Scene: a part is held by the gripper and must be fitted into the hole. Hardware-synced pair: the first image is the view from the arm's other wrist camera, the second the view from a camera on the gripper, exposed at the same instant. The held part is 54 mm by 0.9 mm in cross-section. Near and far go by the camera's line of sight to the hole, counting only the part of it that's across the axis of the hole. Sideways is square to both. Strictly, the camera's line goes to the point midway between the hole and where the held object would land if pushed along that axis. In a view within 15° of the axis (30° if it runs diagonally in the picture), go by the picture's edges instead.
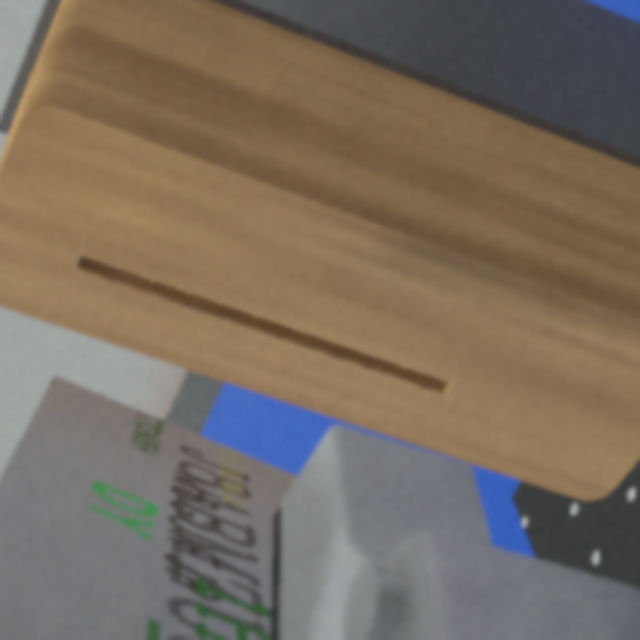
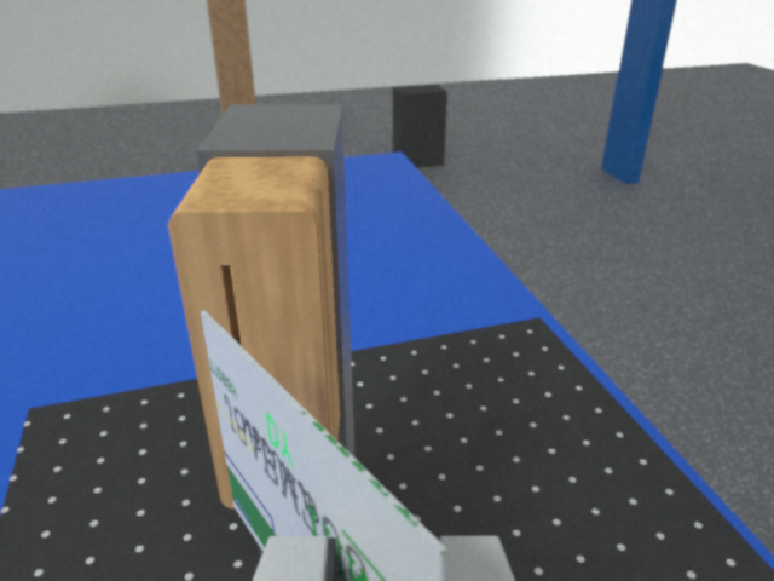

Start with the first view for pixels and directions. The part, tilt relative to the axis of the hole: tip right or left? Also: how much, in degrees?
3° left
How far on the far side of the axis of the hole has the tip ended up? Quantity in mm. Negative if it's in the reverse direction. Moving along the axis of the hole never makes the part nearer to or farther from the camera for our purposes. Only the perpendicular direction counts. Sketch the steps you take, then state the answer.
The first view: tip at (255, 461), hole at (268, 327)
The second view: tip at (219, 414), hole at (238, 356)
Let g be the gap along the axis, d the offset away from the first view's camera, and s the offset to the right in the first view
s ≈ -0.5 mm
In the first view it looks 16.2 mm out along the axis: 0.7 g + 0.72 d = 16.2
In the second view it looks -0.2 mm across the axis (right is positive): -0.76 d + 0.65 s = -0.2
Solving: g = 23.3 mm, d = -0.2 mm
Final answer: -0.2
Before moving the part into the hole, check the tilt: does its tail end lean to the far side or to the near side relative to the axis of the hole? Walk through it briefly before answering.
If it were straight, the part would be seen about 49° from end-on
It's seen about 16° from end-on
Its tail end leans 49 - 16 = 33° to the near side, so its tip points to the far side
Final answer: near side
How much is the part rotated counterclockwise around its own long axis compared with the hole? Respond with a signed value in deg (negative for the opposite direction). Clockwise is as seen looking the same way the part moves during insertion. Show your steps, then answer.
Across its tip, its midline runs from (63, 382) to (444, 540)
Matched to the hole, that would run from (63, 382) to (444, 540)
So it's rolled about 0°
Final answer: 0
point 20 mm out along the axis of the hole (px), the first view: (261, 441)
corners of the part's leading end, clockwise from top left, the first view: (64, 379), (446, 536), (443, 543), (61, 386)
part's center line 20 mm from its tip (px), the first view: (261, 513)
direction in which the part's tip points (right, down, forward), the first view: [-0.07, 0.04, 1.00]
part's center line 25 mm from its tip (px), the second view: (262, 468)
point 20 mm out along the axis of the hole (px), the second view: (223, 406)
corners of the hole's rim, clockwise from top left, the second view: (221, 266), (230, 266), (253, 432), (246, 432)
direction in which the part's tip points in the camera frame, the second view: [-0.55, -0.30, 0.78]
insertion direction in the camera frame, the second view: [-0.01, -0.51, 0.86]
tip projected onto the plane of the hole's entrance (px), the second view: (238, 354)
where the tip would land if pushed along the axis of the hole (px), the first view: (265, 326)
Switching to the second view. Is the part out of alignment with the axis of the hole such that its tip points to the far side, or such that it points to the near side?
far side
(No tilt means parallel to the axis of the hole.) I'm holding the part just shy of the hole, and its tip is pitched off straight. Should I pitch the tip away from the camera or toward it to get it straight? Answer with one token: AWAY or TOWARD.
TOWARD
